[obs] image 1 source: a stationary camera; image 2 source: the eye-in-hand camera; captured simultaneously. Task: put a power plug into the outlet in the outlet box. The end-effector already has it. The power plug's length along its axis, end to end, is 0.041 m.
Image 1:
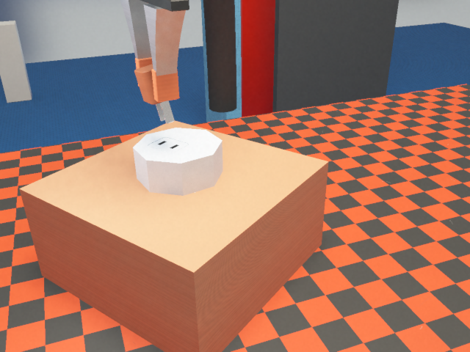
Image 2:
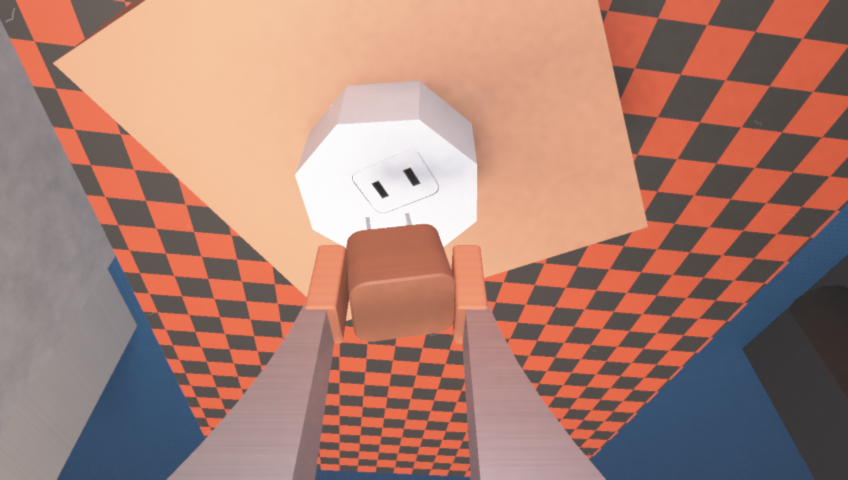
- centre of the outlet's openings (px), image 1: (168, 144)
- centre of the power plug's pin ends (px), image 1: (167, 121)
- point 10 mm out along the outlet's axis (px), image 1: (167, 132)
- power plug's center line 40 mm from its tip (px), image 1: (151, 68)
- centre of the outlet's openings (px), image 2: (395, 183)
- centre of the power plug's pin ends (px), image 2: (387, 222)
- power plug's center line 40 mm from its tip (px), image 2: (404, 307)
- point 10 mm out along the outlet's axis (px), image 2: (394, 201)
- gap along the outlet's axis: 19.8 mm
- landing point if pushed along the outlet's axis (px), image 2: (390, 184)
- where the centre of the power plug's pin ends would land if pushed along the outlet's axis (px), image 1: (169, 145)
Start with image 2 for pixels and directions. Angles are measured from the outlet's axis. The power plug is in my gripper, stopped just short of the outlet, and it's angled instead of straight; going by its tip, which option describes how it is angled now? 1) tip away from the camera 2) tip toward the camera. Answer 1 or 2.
1
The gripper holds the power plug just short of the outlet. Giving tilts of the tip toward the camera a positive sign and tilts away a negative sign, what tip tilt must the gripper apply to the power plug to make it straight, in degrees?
+10°
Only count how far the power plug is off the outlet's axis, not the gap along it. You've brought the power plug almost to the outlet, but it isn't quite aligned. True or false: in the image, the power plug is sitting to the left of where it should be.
True
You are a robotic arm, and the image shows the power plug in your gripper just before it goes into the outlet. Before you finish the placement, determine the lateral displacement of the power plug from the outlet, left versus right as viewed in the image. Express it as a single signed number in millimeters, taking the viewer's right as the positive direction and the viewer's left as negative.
-1.8 mm
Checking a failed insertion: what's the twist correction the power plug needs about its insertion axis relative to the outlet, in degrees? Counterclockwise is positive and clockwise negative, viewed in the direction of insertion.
27°
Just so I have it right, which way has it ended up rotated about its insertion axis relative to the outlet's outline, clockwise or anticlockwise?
Clockwise
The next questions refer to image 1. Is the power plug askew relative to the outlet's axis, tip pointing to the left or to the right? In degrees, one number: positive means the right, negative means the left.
12
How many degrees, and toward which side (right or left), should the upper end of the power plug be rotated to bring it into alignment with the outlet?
12° to the right
